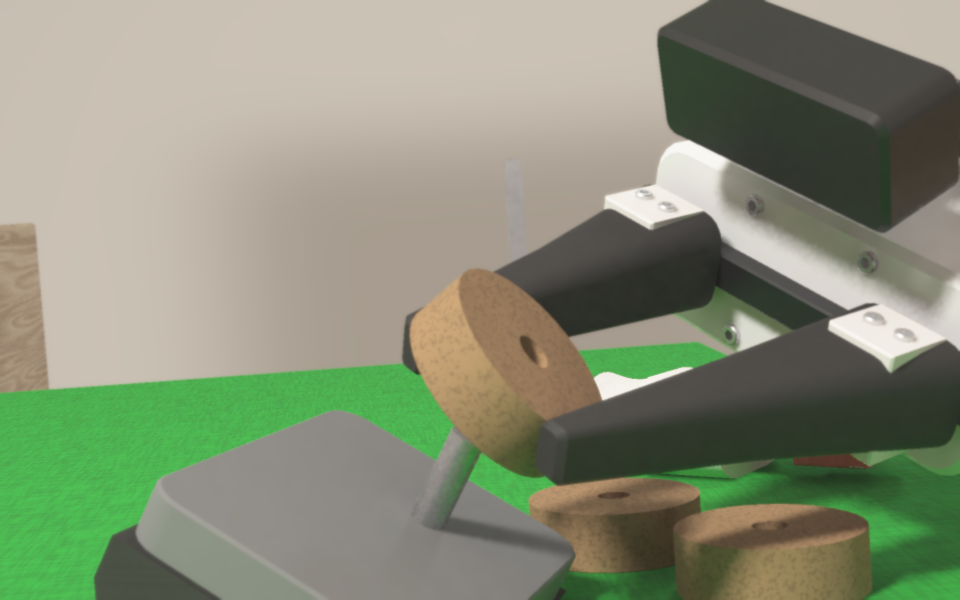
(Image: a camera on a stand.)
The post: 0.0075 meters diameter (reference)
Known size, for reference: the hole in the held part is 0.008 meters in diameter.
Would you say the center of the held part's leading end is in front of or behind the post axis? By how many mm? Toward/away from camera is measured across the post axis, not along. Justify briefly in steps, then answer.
Leading end at (484, 392), post at (469, 435)
Gap along the axis ≈ 9.1 mm
Pushed straight on, it lands at (465, 431)
Its miss has a component of 2.0 px away from the viewer
Scale that way ≈ 1.57 px/mm
Offset = 2.0 / 1.57 = 1.3 mm
So: 1.3 mm behind
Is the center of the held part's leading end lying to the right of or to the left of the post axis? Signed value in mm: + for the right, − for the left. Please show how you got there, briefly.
Leading end at (484, 392), post at (469, 435)
Gap along the axis ≈ 9.1 mm
Pushed straight on, it lands at (465, 431)
Its miss has a component of 5.5 px to the left
Scale that way ≈ 5.0 px/mm
Offset = 5.5 / 5.0 = 1.1 mm
So: -1.1
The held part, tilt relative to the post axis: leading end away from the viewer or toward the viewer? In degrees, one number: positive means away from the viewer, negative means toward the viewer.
+9
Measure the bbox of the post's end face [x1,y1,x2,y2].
[452, 426, 485, 445]
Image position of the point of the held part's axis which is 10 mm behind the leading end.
(520, 362)
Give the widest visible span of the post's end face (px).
37
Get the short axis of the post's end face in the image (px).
12
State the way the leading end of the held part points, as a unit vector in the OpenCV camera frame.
[-0.70, 0.61, 0.37]
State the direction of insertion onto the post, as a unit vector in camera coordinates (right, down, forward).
[-0.42, 0.88, 0.23]
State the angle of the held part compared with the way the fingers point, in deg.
61
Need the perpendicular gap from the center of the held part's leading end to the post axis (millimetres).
1.7
